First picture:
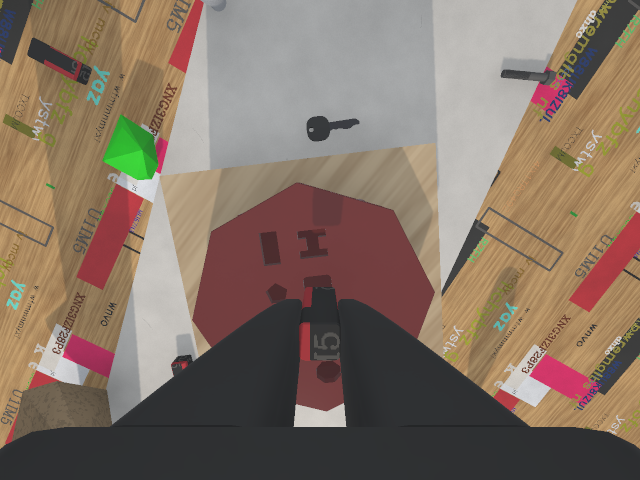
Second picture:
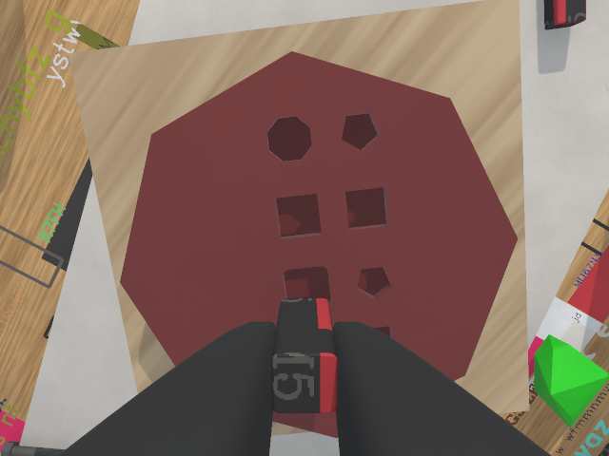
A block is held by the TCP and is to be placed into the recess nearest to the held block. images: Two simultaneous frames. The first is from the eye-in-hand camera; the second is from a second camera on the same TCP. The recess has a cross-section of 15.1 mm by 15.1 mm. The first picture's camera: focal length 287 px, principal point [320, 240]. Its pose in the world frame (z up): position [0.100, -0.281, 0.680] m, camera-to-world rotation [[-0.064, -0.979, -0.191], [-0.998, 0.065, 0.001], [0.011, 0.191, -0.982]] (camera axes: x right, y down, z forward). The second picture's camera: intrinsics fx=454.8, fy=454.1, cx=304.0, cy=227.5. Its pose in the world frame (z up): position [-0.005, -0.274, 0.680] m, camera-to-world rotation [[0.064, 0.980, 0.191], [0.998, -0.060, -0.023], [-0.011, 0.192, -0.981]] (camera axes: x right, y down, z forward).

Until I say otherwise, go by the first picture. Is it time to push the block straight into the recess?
No. Twist the block 7 deg counterclockwise, as seen from its rear end. Shift the block 0.7 mm left and 2.3 mm away from the camera. Then push it straight in.

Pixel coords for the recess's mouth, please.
[318, 289]

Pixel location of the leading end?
[319, 301]

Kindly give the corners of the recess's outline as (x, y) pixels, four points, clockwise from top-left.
[302, 277], [330, 274], [333, 300], [306, 303]

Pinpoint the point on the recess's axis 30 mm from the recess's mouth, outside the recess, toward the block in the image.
[318, 314]

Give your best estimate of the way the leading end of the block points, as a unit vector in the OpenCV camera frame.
[0.00, -0.19, 0.98]

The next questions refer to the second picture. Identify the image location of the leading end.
[304, 320]

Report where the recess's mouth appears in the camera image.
[307, 289]

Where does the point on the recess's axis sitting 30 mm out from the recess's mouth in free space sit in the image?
[306, 325]

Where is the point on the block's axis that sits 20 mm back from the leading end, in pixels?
[304, 352]

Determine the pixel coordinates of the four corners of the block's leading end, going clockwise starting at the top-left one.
[281, 299], [327, 299], [327, 342], [281, 342]

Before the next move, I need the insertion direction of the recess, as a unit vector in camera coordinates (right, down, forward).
[0.01, -0.19, 0.98]

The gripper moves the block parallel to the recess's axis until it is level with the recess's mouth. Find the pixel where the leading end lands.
[305, 295]

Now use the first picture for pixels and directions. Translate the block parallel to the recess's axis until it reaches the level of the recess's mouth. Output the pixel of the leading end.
[319, 285]
